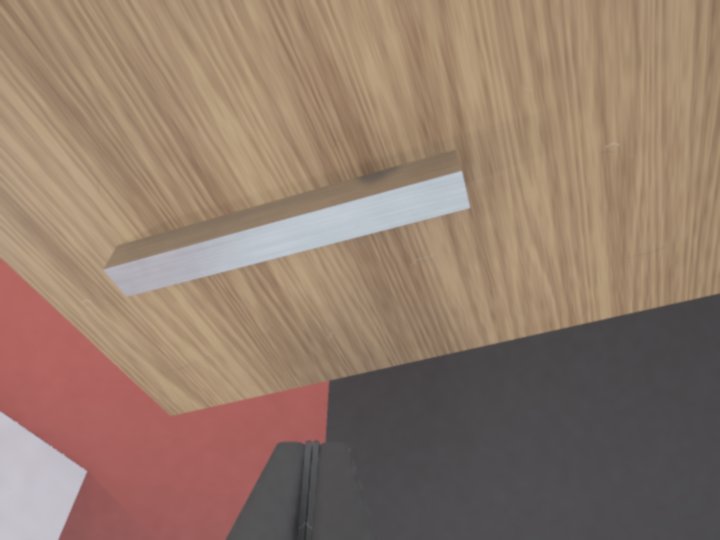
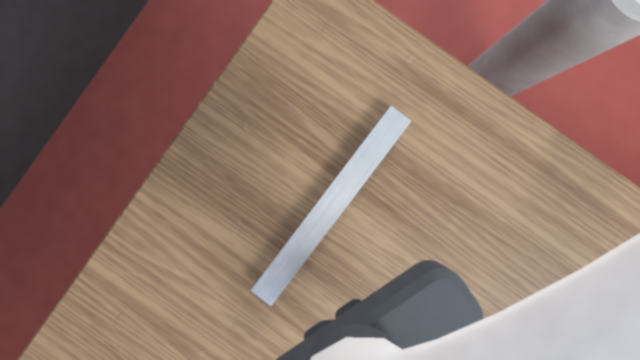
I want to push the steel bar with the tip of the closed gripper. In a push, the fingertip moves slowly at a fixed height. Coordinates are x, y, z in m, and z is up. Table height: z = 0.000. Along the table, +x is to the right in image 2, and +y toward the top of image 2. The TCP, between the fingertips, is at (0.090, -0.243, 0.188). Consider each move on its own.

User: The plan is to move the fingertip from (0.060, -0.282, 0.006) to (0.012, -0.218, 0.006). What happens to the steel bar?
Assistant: It slides, and turns clockwise by about 20° (seen from above).

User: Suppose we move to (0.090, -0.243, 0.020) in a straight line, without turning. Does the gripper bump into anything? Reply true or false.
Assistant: false

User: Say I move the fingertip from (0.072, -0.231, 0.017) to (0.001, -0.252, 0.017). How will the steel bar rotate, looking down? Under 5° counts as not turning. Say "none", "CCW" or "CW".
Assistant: CW

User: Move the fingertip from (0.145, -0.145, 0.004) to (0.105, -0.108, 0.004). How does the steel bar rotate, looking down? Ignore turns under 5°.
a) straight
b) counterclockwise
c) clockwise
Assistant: b

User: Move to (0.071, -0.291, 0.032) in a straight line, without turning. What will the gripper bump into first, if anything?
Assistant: Nothing

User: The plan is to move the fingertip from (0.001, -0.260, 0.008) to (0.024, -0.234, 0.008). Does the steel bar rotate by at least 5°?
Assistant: No

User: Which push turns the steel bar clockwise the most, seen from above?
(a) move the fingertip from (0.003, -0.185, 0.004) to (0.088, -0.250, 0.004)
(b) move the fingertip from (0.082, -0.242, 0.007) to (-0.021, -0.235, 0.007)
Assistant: (b)
